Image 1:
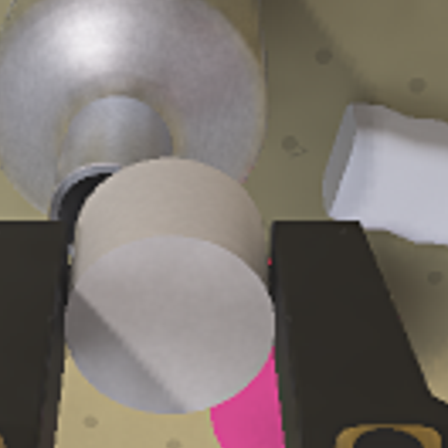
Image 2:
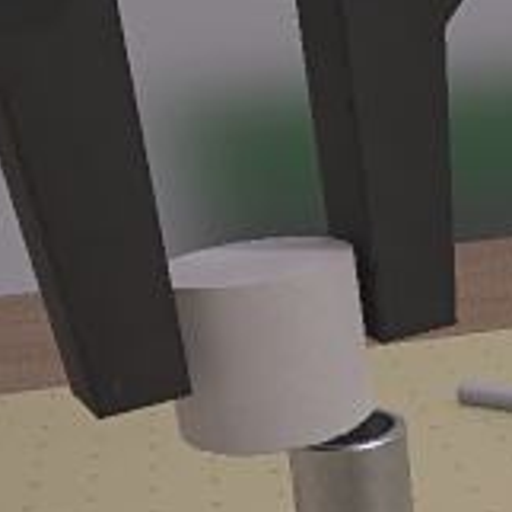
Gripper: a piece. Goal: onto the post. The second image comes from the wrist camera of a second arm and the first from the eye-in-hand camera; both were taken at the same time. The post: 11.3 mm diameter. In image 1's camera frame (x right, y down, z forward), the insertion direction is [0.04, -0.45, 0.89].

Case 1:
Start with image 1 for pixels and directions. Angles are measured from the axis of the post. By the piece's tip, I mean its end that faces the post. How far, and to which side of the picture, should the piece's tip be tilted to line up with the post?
2° to the right

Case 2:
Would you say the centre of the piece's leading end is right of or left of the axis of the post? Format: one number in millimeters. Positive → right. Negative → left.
6.1

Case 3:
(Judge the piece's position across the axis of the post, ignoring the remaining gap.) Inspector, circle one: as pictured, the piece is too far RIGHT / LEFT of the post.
Right
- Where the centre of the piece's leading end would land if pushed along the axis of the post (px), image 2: (280, 437)

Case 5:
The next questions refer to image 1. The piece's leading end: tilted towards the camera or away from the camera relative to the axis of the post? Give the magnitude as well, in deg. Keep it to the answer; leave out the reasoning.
1 deg towards
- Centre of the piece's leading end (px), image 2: (278, 419)
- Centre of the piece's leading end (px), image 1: (169, 242)
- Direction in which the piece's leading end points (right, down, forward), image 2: [0.10, 0.93, 0.36]
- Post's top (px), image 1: (107, 217)
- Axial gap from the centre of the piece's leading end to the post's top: 1.8 mm
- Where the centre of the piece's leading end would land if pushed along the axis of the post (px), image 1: (170, 233)

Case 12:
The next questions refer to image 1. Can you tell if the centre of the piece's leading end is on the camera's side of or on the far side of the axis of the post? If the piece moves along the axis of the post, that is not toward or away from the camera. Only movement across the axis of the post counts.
Far side

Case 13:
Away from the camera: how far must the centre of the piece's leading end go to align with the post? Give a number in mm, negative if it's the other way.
-0.9
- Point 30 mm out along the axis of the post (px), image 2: (312, 96)
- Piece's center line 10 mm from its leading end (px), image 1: (169, 298)
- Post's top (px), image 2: (346, 426)
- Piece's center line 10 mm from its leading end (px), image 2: (260, 314)
